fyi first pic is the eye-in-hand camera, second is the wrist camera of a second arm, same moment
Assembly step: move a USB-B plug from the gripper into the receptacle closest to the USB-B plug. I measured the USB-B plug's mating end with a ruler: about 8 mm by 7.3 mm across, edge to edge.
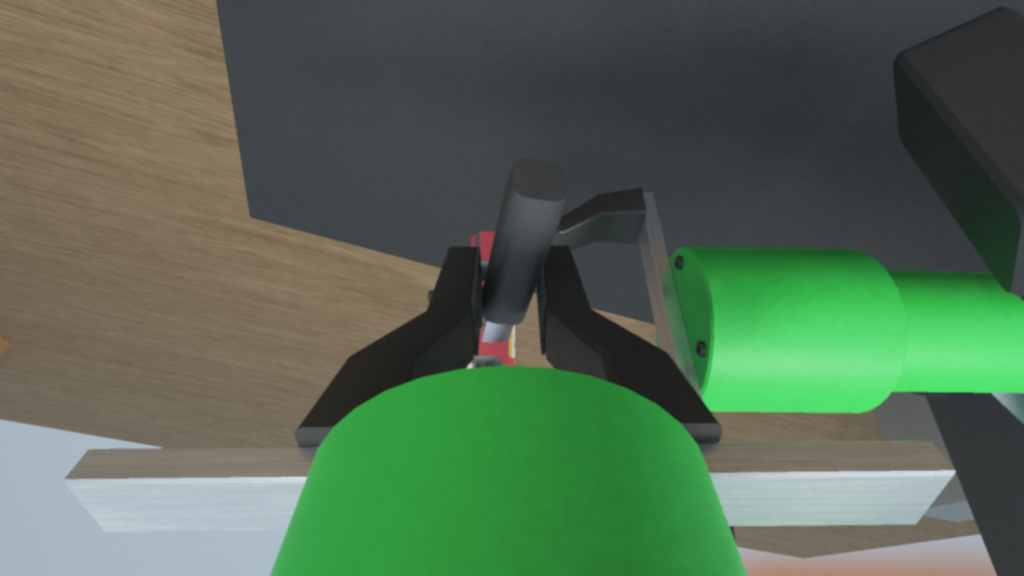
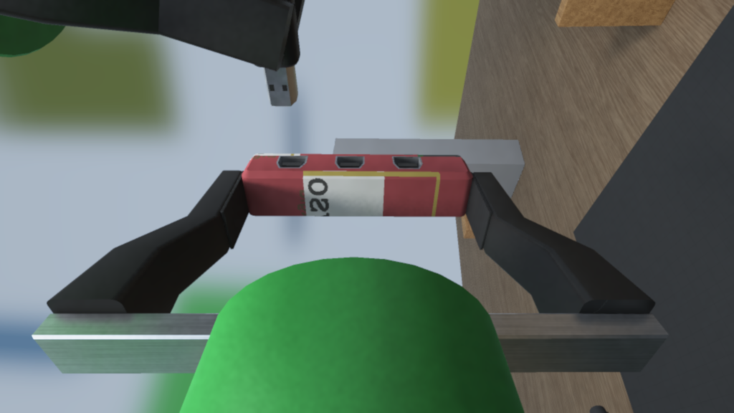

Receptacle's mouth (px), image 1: [487, 369]
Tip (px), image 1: [495, 330]
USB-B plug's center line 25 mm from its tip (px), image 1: [512, 272]
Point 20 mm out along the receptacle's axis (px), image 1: [484, 333]
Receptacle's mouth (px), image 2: [291, 161]
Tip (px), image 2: [283, 100]
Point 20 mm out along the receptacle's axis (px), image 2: [285, 101]
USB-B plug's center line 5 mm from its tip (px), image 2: [280, 84]
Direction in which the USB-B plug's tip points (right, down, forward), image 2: [-0.02, 0.72, 0.70]
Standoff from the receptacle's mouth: 21.4 mm
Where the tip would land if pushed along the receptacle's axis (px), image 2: [290, 166]
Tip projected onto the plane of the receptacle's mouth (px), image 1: [497, 368]
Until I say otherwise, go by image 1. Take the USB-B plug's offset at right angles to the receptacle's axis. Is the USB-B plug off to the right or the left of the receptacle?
It's off to the right.
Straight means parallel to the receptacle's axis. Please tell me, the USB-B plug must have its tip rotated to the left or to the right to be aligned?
To the right.
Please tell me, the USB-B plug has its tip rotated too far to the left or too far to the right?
Too far to the left.
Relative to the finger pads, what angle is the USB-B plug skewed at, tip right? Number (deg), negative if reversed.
-11
